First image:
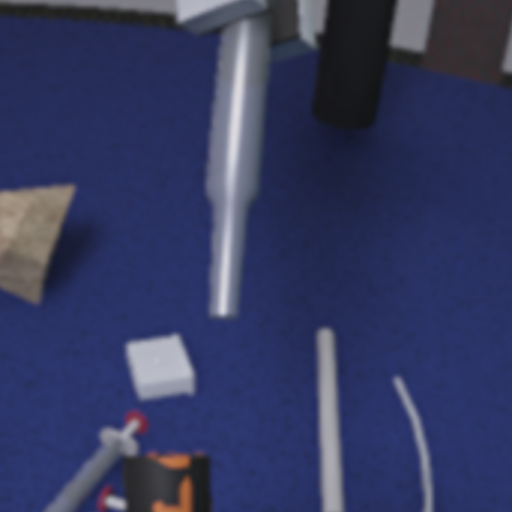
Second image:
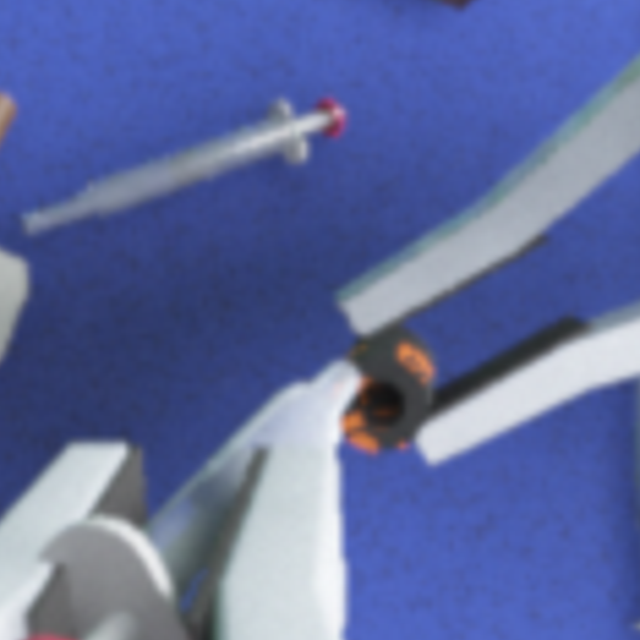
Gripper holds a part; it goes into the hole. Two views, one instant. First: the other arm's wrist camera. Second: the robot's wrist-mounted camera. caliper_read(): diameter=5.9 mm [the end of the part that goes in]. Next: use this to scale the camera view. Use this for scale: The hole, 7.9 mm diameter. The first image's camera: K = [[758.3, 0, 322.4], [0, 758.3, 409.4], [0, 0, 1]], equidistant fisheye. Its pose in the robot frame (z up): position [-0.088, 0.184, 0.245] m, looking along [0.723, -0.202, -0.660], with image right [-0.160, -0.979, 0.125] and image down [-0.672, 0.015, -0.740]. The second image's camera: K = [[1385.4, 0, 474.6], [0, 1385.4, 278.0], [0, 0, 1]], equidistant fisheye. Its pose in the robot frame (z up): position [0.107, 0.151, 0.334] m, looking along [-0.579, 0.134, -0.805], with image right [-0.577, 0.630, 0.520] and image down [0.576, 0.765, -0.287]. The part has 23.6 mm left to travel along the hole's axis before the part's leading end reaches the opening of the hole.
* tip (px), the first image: [223, 316]
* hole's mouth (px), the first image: [166, 456]
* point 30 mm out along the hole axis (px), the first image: [165, 283]
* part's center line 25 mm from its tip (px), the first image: [233, 180]
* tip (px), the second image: [340, 379]
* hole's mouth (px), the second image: [380, 404]
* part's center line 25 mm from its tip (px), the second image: [297, 429]
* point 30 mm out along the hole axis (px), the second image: [363, 464]
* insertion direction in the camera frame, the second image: [0.01, -0.18, 0.98]
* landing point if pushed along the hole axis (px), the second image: [356, 340]
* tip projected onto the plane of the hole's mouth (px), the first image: [225, 455]
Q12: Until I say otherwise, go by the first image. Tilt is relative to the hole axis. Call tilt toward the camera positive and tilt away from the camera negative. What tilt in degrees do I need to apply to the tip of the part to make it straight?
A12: -4.6°
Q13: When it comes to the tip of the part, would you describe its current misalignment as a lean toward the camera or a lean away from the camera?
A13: Toward
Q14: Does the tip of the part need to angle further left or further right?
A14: Further right
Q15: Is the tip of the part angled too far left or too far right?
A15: Too far left
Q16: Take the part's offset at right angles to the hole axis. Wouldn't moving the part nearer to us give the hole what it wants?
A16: No
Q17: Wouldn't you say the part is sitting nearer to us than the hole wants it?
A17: Yes
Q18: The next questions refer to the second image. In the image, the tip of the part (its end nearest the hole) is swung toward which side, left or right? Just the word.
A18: right
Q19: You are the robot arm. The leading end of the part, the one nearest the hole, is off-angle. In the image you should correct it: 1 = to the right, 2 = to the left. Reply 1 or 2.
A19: 2
